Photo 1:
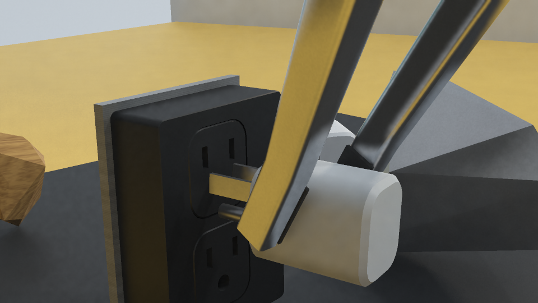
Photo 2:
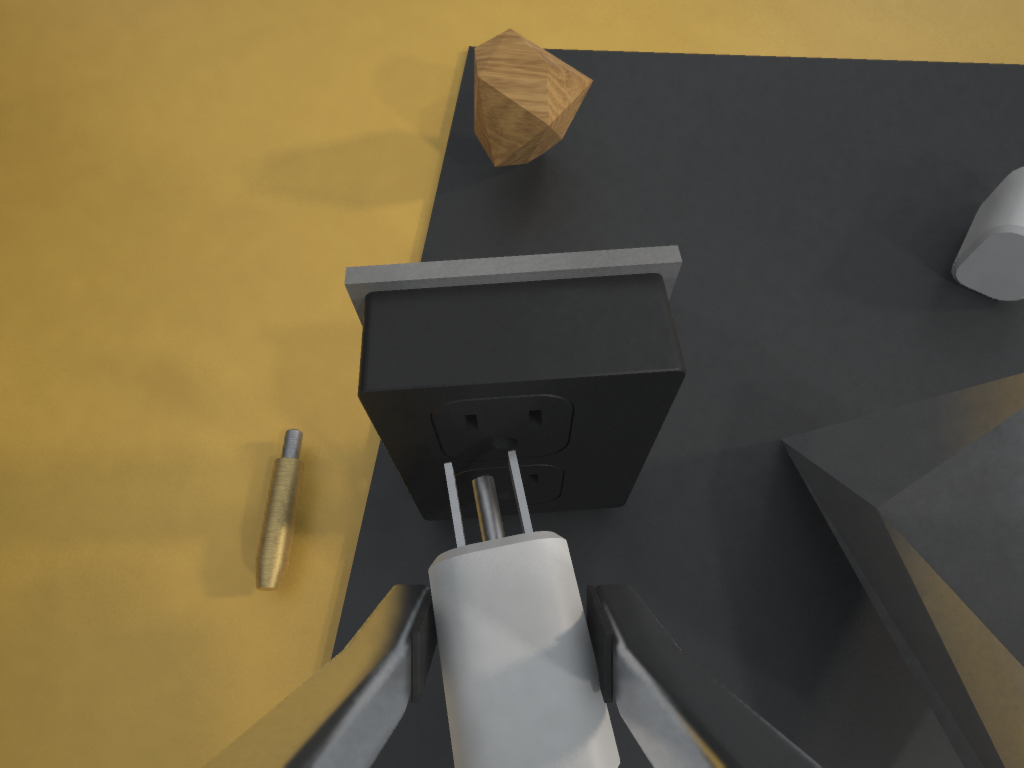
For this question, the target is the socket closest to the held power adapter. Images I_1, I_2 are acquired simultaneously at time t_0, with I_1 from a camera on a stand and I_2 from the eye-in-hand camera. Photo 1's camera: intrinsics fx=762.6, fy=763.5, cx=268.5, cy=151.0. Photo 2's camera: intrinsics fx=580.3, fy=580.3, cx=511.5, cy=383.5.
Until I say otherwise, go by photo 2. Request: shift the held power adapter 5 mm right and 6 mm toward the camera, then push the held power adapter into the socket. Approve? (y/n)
No. Tilt the held power adapter's rear end 8° left and 2° toward the camera, pivoting on its tip. Then make that move, and guide it straight in.
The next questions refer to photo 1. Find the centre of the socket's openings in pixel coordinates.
(219, 168)
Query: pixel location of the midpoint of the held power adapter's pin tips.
(221, 192)
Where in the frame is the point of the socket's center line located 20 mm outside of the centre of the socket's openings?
(266, 179)
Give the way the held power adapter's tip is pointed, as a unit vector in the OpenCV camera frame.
[-0.85, -0.17, 0.49]
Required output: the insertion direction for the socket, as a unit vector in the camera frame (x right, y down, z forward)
[-0.78, -0.15, 0.61]
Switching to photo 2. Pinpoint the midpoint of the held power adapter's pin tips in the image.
(481, 468)
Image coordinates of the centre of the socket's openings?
(504, 431)
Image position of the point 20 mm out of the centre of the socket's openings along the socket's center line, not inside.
(510, 528)
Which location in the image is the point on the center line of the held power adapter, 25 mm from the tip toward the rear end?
(504, 592)
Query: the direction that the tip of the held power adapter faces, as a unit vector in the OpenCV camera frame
[-0.20, -0.87, 0.44]
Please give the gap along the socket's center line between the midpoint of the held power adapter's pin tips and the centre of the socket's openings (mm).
5
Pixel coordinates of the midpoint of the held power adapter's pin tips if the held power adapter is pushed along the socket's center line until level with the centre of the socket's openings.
(480, 444)
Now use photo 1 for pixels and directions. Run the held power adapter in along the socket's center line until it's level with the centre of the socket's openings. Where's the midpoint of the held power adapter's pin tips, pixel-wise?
(208, 189)
